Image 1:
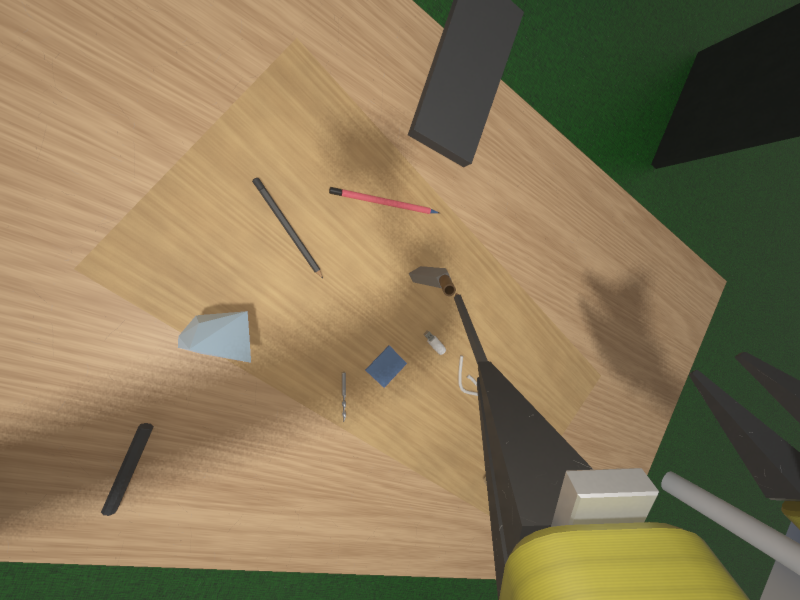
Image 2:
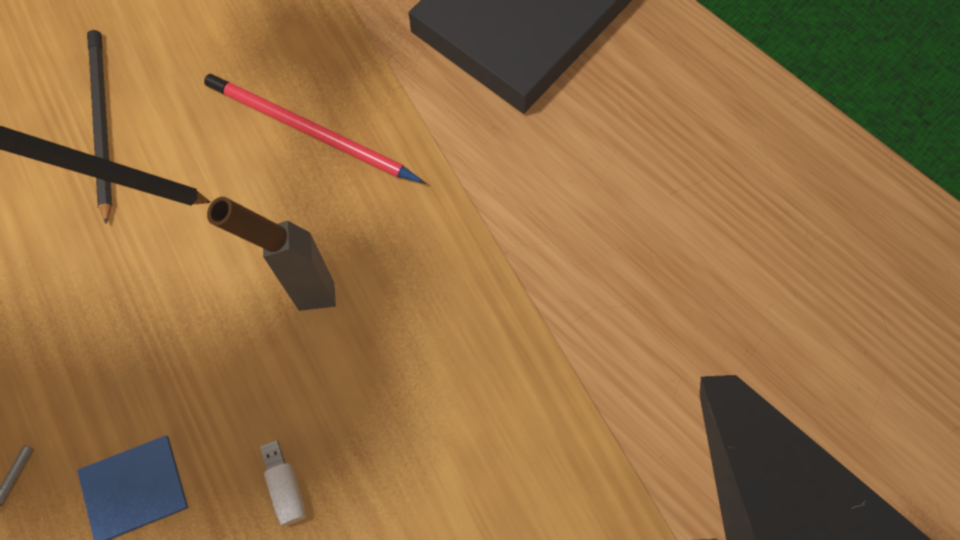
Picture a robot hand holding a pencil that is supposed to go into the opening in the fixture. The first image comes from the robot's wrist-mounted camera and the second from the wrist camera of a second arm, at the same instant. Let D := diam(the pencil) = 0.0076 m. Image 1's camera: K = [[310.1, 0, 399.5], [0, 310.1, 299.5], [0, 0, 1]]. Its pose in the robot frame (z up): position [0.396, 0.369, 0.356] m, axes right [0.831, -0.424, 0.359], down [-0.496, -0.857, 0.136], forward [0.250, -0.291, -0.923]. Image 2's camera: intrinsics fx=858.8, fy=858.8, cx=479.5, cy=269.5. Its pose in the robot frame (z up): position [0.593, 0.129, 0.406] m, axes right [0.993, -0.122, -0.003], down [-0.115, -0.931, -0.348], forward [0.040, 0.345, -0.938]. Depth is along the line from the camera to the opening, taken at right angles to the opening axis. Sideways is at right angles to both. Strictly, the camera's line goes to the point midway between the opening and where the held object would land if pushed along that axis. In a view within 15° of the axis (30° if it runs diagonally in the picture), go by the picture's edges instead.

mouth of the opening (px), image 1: [449, 290]
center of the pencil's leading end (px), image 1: [456, 293]
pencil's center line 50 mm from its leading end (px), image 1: [467, 321]
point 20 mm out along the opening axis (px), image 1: [452, 297]
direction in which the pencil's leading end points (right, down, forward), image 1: [0.00, -0.44, 0.90]
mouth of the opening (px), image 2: [219, 210]
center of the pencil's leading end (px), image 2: [209, 202]
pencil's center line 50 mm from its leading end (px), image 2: [97, 167]
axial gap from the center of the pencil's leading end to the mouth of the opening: 10 mm
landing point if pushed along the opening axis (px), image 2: [228, 211]
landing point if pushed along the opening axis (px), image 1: [454, 289]

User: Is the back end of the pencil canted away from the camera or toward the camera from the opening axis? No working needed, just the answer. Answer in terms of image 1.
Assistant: away
